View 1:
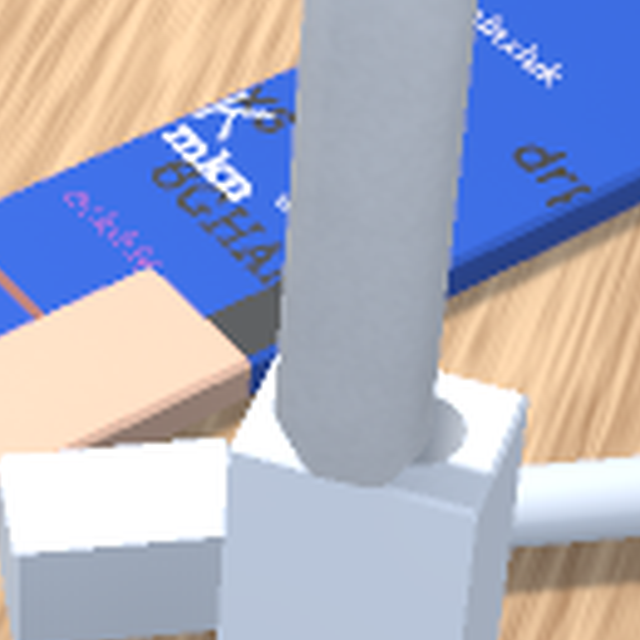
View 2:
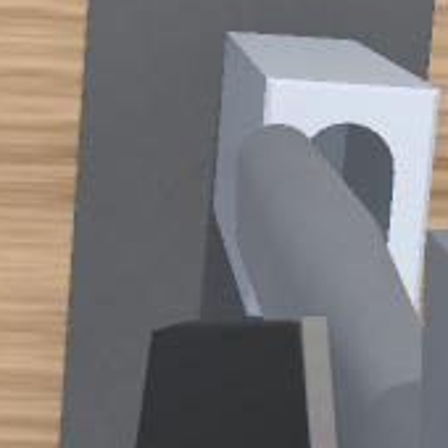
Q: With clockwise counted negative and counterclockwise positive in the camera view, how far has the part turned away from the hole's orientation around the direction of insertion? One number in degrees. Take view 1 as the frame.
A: +4°
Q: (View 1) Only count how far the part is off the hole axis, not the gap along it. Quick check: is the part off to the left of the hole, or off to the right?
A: It's off to the left.
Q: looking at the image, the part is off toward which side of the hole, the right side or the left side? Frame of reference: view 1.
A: the left side
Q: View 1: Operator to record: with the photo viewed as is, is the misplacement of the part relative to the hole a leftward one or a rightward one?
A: Leftward
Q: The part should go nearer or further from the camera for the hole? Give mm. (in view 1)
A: Further, 4.6 mm.
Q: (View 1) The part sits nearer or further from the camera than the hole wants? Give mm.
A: Nearer, 4.6 mm.
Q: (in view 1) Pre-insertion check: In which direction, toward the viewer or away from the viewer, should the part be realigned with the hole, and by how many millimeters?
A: Away from the viewer, 4.6 mm
